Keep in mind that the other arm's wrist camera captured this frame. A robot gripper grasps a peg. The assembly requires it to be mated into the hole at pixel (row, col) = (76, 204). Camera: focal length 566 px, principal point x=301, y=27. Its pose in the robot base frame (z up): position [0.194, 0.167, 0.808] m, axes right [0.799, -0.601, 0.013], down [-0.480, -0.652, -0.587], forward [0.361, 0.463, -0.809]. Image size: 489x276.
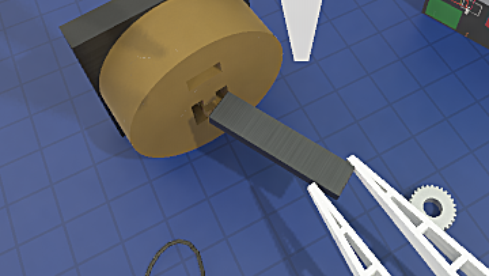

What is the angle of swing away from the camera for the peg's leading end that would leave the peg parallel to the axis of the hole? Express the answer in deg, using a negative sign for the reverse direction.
10
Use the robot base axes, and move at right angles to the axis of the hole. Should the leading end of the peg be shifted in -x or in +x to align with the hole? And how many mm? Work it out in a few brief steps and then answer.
Move right ≈ 3.9 mm, along [0.98, 0.00, 0.20]
Move away from the camera ≈ -13.0 mm, along [0.20, 0.00, -0.98]
x: 3.9 × 0.98 + -13.0 × 0.2 = 1.2 mm
Answer: 1.2 mm +x
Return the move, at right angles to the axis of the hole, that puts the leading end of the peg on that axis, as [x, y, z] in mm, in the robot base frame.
[1.2, 0.0, 13.5]
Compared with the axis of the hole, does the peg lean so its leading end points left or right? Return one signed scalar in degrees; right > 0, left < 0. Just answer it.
-21
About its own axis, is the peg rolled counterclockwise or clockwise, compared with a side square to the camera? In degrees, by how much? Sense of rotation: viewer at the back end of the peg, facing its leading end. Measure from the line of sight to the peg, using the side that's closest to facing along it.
21° clockwise
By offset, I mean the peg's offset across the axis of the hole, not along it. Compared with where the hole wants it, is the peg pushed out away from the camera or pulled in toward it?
Pushed out
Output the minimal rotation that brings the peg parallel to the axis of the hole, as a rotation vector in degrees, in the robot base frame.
[-5, 0, -23]
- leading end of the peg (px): x=218, y=106
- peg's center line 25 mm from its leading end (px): x=255, y=128
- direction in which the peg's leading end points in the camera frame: [-0.86, -0.47, 0.22]
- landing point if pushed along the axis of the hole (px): x=205, y=89
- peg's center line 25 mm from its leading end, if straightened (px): x=242, y=139
